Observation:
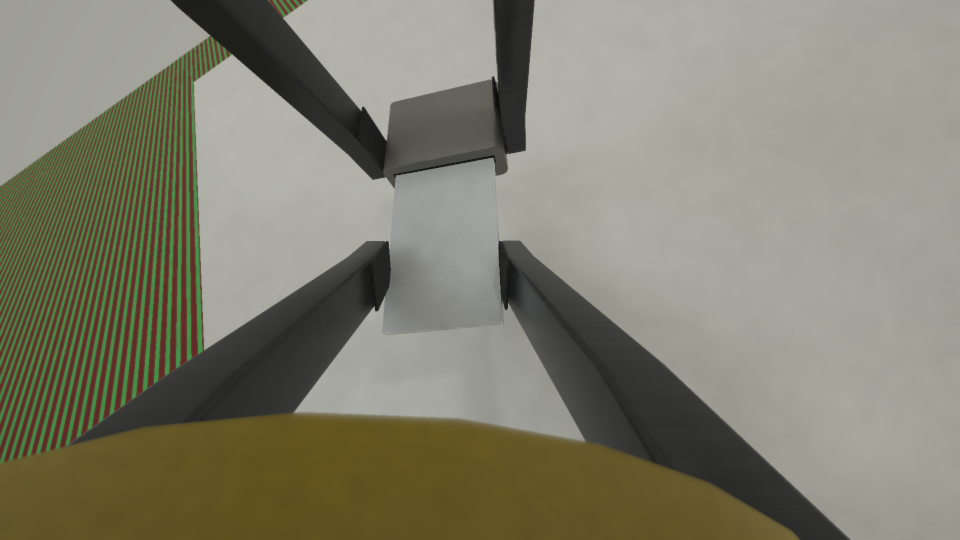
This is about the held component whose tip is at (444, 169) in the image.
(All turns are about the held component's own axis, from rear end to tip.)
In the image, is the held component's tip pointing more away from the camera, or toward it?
Away
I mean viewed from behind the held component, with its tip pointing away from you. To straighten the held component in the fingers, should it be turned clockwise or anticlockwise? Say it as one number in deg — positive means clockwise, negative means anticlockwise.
16
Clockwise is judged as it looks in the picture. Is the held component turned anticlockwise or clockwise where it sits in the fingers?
Anticlockwise
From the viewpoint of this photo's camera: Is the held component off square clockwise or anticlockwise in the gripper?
Anticlockwise
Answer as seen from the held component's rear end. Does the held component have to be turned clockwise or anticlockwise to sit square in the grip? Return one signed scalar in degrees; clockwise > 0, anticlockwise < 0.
16
